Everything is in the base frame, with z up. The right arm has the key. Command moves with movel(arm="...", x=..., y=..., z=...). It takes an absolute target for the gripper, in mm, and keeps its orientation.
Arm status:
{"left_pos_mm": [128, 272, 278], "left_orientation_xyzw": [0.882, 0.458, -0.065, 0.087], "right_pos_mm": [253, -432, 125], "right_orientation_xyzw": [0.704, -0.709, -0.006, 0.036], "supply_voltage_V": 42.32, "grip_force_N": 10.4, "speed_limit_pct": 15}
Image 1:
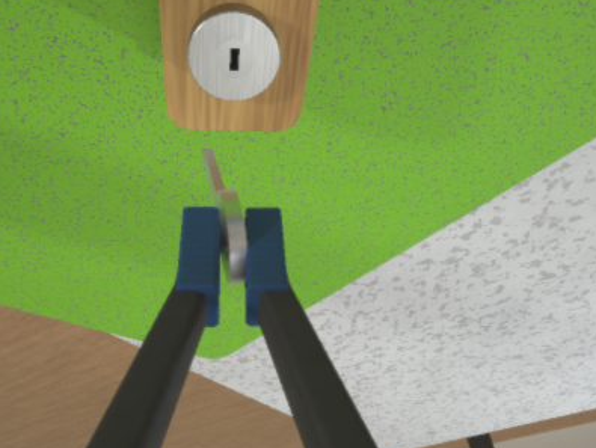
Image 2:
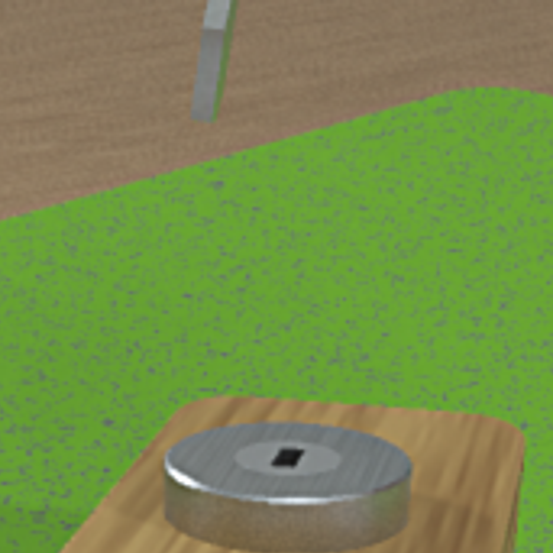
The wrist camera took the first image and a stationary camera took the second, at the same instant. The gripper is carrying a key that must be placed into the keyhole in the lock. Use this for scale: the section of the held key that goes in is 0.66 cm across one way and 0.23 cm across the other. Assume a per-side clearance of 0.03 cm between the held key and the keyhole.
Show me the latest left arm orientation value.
[0.882, 0.458, -0.065, 0.087]
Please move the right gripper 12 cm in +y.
movel(arm="right", x=253, y=-312, z=125)
